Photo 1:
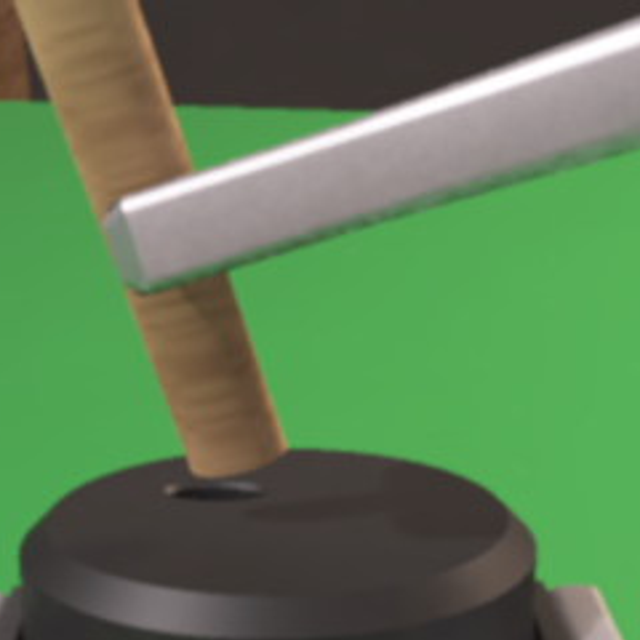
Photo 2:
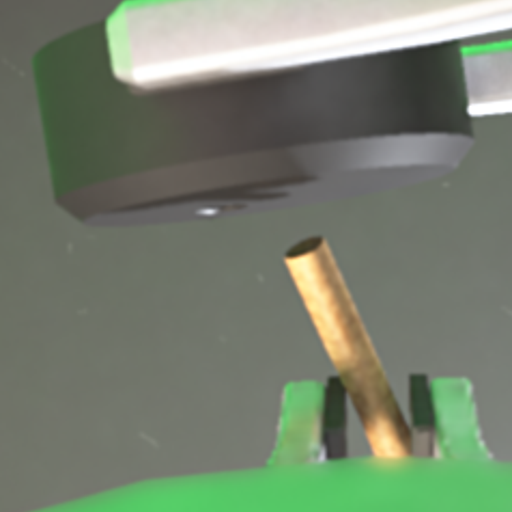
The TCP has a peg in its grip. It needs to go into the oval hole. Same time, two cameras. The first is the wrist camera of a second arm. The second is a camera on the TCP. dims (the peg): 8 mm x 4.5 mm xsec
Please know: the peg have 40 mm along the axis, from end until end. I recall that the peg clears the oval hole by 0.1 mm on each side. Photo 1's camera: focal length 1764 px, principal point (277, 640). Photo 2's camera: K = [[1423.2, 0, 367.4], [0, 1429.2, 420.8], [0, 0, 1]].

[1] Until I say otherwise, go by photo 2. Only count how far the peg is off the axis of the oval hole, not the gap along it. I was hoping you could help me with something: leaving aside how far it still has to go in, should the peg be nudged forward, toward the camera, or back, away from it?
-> back
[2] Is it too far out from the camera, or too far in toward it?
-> Too far in toward the camera, 4 mm.
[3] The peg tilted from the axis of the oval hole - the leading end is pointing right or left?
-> Left
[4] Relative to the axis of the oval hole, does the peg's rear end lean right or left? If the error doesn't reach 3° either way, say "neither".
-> Right
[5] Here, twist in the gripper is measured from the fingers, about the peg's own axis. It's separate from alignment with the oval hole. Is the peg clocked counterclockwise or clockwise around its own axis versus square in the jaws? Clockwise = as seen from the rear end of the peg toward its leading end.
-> Clockwise
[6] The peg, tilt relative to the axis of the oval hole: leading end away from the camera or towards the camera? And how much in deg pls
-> Towards, 14°
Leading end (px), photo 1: (239, 458)
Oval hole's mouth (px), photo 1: (215, 491)
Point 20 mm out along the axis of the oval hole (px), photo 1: (210, 256)
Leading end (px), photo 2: (304, 247)
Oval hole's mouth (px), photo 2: (221, 209)
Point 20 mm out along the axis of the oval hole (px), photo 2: (251, 395)
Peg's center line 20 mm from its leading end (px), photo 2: (379, 413)
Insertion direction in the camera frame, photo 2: [-0.15, -0.99, -0.08]
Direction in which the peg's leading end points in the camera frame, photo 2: [-0.40, -0.86, -0.32]
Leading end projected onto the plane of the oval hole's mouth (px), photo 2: (296, 195)
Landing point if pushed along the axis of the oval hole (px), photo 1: (240, 522)
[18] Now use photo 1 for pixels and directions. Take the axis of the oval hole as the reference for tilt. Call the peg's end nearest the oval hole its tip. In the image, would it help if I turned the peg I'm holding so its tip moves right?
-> No
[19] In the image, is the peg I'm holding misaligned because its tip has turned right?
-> Yes
